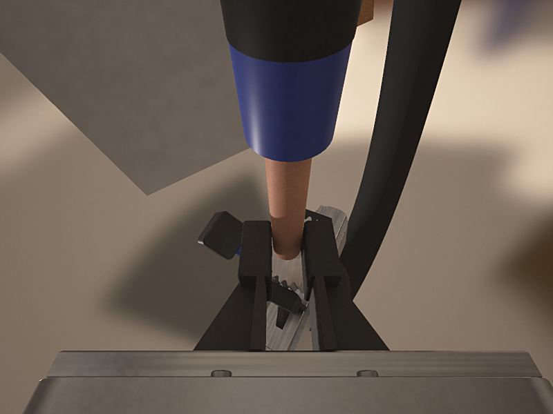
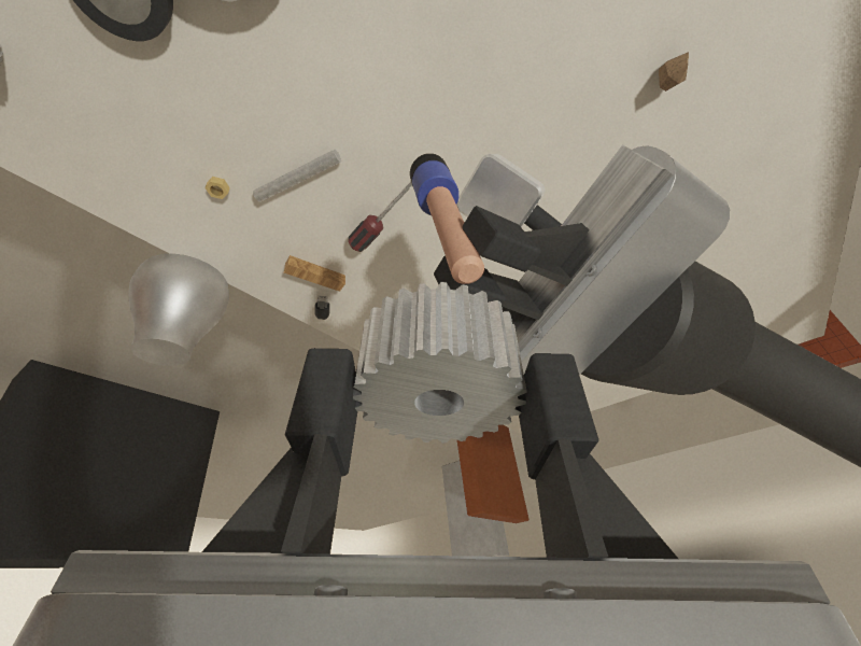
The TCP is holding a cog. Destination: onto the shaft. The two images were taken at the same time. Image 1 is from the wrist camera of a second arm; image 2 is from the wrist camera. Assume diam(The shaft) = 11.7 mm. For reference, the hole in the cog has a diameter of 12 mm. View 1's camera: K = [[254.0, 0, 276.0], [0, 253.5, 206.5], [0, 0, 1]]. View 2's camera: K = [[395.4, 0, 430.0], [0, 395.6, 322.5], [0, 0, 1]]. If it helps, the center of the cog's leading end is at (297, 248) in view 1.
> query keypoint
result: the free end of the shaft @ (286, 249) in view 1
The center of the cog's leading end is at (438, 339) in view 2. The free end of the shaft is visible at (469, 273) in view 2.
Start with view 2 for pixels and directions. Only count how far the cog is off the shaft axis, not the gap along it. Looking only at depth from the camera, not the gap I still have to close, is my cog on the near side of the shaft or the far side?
It's on the near side.

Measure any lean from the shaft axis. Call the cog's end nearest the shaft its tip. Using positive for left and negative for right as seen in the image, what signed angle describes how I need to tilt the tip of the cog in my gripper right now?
10°

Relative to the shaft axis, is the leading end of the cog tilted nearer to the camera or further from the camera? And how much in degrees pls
nearer, 3 degrees
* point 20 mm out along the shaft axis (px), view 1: (286, 266)
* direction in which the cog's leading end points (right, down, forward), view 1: [-0.19, -0.47, -0.86]
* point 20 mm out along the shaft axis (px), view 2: (483, 309)
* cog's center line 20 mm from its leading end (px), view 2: (439, 402)
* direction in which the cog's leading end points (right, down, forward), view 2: [0.01, -0.73, 0.68]
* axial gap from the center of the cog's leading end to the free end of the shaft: 32.3 mm
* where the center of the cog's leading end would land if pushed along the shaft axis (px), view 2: (422, 273)
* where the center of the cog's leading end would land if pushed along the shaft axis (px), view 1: (300, 219)
